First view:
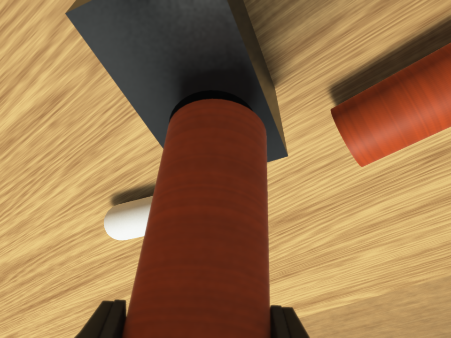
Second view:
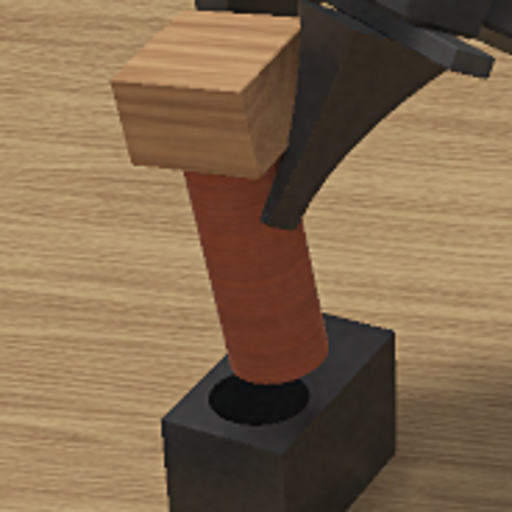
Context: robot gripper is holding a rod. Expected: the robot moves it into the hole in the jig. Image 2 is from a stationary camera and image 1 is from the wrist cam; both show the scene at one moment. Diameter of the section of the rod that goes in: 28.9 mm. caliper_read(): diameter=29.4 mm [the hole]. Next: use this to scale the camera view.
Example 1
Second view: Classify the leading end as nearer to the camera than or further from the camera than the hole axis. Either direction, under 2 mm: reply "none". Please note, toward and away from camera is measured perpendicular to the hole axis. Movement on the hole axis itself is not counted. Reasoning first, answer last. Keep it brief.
The second view: leading end at [279, 354], hole at [259, 396]
The first view: leading end at [217, 136], hole at [213, 128]
Let g be the gap along the axis, d the offset away from the second view's camera, and s the offset to the right in the second view
s ≈ 6.4 mm
In the second view it looks 12.0 mm out along the axis: 0.83 g + 0.56 d = 12.0
In the first view it looks 2.4 mm out along the axis: 0.62 g - 0.44 d - 0.65 s = 2.4
Solving: g = 12.6 mm, d = 2.8 mm
So: Further
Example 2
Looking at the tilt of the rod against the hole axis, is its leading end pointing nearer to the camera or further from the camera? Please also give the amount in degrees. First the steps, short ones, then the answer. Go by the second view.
If it were straight, the rod would be seen about 57° from end-on
It's seen about 56° from end-on
Its tail end leans 57 - 56 = 1° nearer to the camera, so its leading end points further from the camera
So: Further, 1°
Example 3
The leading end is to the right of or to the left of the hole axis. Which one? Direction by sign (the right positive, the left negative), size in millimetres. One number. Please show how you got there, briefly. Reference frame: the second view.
Leading end at [279, 354], hole at [259, 396]
Gap along the axis ≈ 12.6 mm
Pushed straight in, it lands at [281, 390]
Its miss has a component of 22.2 px to the right
Scale that way ≈ 3.46 px/mm
Offset = 22.2 / 3.46 = 6.4 mm
So: 6.4
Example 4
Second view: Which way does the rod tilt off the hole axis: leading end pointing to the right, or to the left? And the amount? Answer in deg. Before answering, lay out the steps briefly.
Leading end at [279, 354]
50 mm back along its center line: [245, 205]
If it were straight, that would be at [271, 200]
The difference has a component of 25.9 px to the left
At about 3.67 px/mm, that's 25.9 / 3.67 = 7.1 mm
Its tail end leans asin(7.1 / 50) = 8° that way, so its leading end points to the right
So: Right, 8°
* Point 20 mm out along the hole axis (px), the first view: [211, 170]
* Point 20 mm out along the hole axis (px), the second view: [255, 338]
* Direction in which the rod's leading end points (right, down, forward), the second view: [0.16, 0.77, 0.62]
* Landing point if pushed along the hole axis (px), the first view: [217, 111]
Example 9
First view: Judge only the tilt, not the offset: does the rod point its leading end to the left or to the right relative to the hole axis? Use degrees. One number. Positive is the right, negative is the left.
3
